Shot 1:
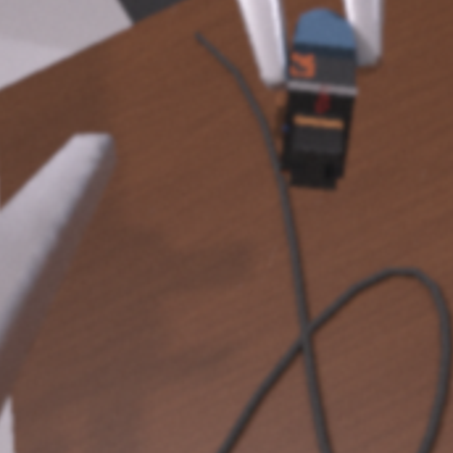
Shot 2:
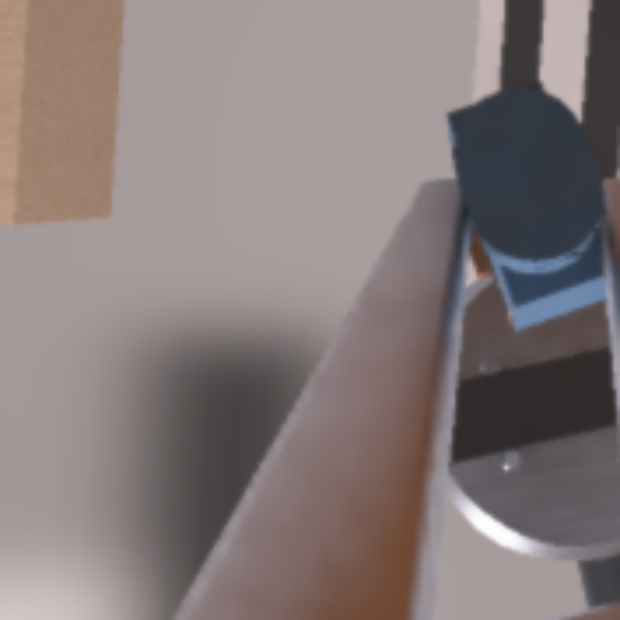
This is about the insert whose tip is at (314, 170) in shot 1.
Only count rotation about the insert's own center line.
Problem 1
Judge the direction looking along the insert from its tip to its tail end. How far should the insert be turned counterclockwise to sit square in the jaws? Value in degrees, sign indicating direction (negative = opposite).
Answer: 20
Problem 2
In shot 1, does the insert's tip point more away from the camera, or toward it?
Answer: Toward
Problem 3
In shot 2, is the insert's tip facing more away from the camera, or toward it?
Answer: Away
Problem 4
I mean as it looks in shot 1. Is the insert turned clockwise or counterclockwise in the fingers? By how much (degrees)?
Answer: Clockwise, 20°
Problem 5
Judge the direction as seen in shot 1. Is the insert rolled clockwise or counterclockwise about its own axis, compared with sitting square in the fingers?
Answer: Clockwise
